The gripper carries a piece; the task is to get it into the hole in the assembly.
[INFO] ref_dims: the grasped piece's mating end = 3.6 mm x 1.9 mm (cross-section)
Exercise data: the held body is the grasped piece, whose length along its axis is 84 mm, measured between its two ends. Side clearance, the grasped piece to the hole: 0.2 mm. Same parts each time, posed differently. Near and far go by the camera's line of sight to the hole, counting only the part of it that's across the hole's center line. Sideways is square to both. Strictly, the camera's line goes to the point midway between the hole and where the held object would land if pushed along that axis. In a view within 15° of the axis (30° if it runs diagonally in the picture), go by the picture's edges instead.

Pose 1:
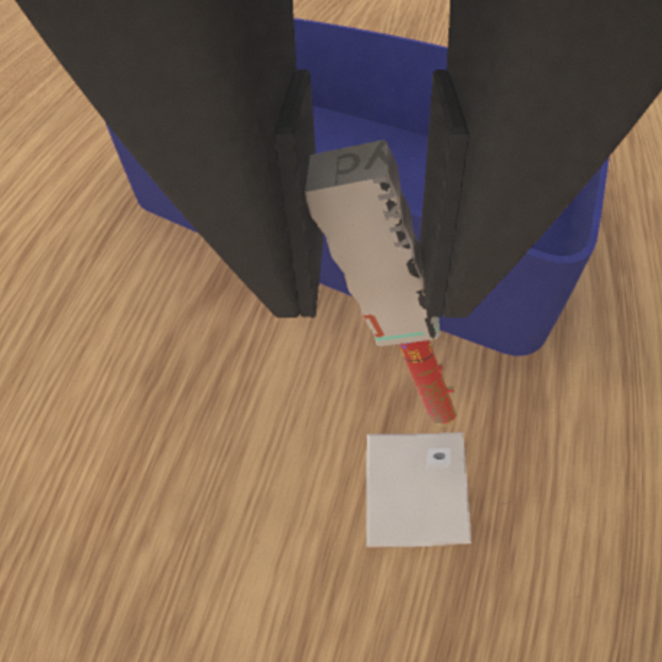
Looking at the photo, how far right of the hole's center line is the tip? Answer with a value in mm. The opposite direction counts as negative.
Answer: -2

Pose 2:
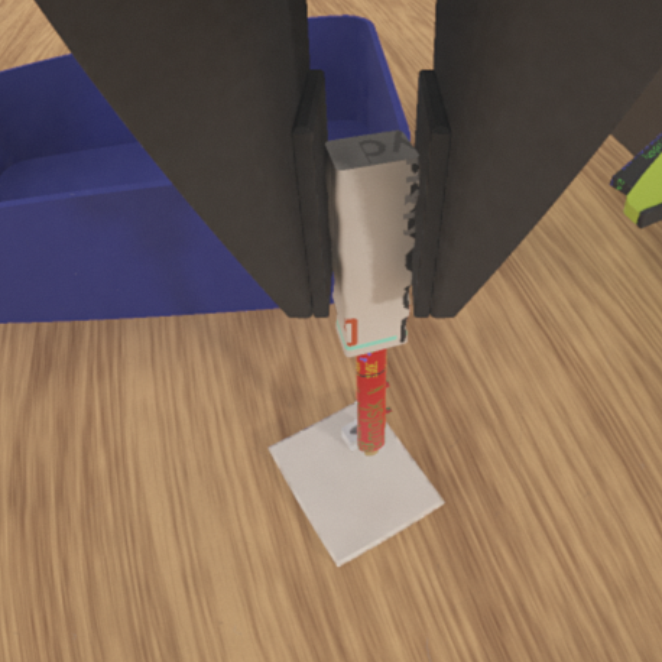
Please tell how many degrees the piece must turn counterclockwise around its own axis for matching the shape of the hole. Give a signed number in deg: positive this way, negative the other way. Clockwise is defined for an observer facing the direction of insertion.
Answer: 15
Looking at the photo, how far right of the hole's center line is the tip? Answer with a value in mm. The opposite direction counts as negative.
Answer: 3
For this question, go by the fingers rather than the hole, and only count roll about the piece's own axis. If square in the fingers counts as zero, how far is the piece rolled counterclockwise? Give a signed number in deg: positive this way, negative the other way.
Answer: 17

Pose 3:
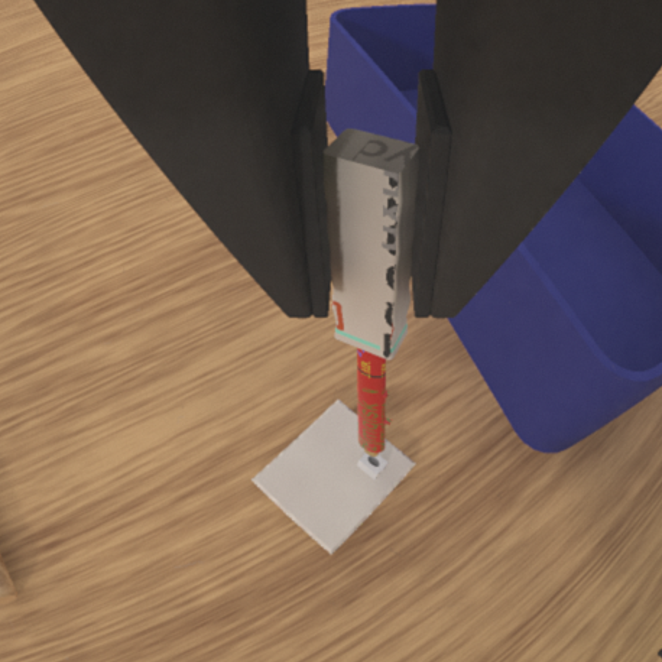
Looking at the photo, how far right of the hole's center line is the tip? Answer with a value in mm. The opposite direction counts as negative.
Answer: -1

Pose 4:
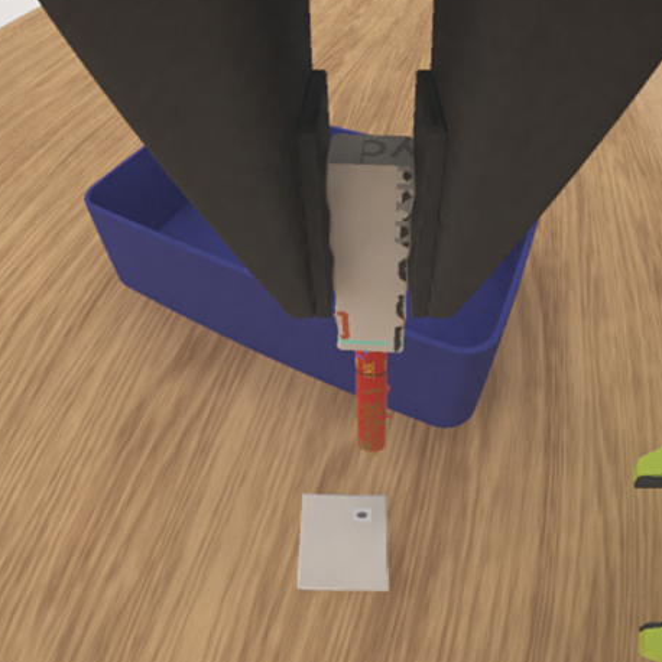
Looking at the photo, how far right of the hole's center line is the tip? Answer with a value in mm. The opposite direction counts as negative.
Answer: 3
